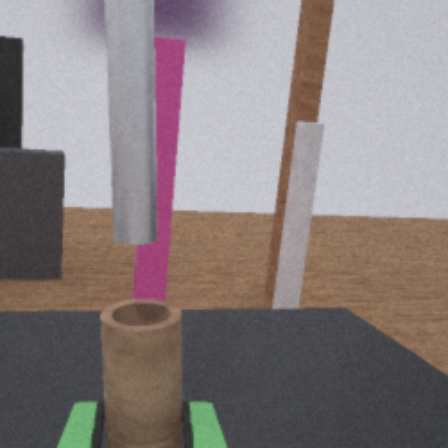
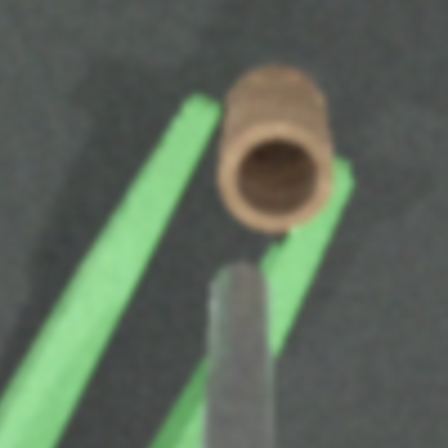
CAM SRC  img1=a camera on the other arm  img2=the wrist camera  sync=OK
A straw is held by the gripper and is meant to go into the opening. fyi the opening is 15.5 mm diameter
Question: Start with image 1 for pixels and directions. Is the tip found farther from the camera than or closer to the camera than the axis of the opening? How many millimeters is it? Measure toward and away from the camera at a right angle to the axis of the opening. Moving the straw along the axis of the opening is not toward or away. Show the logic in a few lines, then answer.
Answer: Image 1: tip at (135, 239), opening at (141, 313)
Image 2: tip at (242, 289), opening at (277, 177)
Let g be the gap along the axis, d the offset away from image 1's camera, and s the offset to the right in image 1
s ≈ -0.8 mm
In image 1 it looks 16.6 mm out along the axis: 0.92 g + 0.38 d = 16.6
In image 2 it looks 18.8 mm out along the axis: 0.34 g - 0.84 d + 0.41 s = 18.8
Solving: g = 23.5 mm, d = -13.3 mm
Answer: closer, 13.3 mm
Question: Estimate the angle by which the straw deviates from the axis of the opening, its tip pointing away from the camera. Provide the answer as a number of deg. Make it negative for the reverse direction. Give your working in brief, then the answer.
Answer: If it were straight, the straw would be seen about 76° from end-on
It's seen about 75° from end-on
Its tail end leans 76 - 75 = 1° closer to the camera, so its tip points farther from the camera
Answer: 1
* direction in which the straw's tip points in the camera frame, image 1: [0.02, 0.97, 0.26]
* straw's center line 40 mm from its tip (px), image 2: (238, 408)
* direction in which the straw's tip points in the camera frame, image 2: [0.02, -0.35, 0.93]
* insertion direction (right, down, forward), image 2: [0.02, -0.35, 0.93]
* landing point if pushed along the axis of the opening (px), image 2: (243, 236)
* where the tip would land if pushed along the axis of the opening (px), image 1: (138, 335)
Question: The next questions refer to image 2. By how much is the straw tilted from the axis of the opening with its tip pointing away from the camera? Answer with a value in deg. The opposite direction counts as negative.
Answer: 0
